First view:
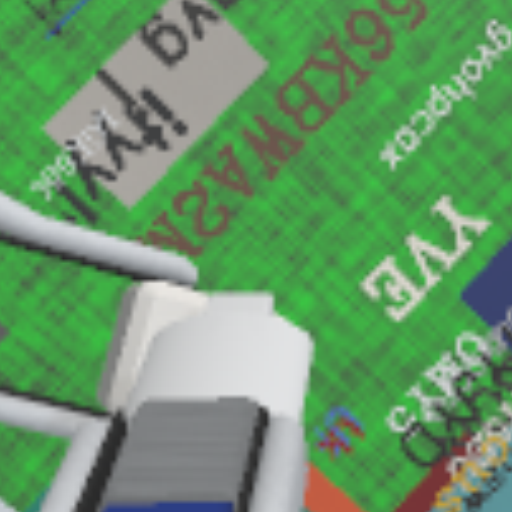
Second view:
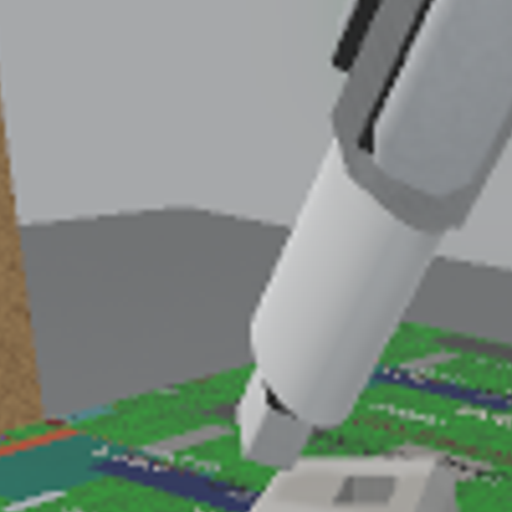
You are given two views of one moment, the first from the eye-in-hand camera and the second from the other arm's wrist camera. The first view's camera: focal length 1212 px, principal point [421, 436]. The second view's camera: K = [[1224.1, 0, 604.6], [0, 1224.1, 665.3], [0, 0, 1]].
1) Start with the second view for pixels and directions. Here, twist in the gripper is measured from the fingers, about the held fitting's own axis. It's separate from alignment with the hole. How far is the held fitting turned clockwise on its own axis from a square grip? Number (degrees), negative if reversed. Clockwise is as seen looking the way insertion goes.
0
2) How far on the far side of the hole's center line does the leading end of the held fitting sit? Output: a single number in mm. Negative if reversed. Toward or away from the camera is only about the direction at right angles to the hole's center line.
4.6
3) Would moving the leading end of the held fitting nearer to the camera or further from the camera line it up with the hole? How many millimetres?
4.6 mm nearer
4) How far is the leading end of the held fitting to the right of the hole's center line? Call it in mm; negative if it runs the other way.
-7.8
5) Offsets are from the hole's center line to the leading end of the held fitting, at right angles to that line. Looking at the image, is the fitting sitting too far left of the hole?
Yes
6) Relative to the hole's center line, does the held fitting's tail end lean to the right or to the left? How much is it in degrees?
28 deg right
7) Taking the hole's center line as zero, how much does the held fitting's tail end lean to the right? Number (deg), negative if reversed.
28
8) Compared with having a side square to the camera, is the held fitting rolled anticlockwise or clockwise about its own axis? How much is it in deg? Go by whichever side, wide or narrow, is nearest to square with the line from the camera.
Can't tell exactly from this view: probably between 5 deg anticlockwise and 34 deg anticlockwise. I'd look again from closer, or from another side.
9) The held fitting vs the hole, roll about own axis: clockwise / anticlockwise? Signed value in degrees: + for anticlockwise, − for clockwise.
22
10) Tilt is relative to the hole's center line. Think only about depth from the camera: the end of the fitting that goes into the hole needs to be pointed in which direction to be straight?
Toward the camera
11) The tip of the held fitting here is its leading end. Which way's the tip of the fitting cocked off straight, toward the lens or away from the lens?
Away
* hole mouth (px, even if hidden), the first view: [193, 380]
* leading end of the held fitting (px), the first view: [242, 310]
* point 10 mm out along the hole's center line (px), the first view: [209, 385]
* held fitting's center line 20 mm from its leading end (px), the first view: [214, 407]
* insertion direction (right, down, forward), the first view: [-0.34, -0.10, 0.94]
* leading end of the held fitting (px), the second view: [263, 440]
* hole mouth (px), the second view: [367, 489]
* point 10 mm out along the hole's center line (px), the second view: [355, 368]
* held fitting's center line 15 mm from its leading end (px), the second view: [336, 291]
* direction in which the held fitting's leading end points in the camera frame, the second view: [-0.52, 0.65, 0.55]
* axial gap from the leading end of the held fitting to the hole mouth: 3.3 mm
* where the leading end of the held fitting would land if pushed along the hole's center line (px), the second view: [269, 478]
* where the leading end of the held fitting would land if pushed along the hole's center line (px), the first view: [236, 310]
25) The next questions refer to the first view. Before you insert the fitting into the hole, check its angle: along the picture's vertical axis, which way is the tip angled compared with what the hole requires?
Up
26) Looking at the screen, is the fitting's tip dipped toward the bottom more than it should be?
No
